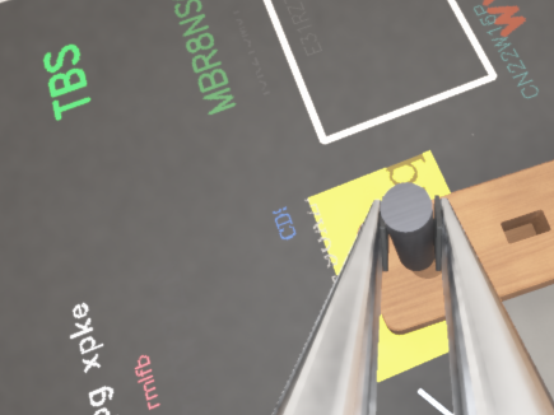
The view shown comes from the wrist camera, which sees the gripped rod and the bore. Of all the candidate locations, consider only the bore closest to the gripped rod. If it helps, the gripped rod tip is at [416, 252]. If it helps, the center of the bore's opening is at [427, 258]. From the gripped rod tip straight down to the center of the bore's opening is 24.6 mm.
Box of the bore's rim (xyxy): [407, 239, 447, 278]
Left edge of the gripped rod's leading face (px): [398, 253]
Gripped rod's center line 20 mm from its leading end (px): [413, 237]
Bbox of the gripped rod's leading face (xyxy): [398, 234, 435, 271]
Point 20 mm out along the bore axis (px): [428, 245]
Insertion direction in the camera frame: [0.03, 0.32, 0.95]
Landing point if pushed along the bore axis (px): [416, 268]
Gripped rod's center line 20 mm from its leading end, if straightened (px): [417, 236]
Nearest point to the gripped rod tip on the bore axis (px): [429, 242]

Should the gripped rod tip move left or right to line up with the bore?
Right

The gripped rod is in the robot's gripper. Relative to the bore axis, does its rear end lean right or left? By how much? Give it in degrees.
3° left

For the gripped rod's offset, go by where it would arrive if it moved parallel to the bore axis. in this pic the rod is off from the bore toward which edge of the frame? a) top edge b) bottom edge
b

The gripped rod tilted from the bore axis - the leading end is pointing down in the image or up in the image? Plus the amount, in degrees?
1° up
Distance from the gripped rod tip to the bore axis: 5.5 mm
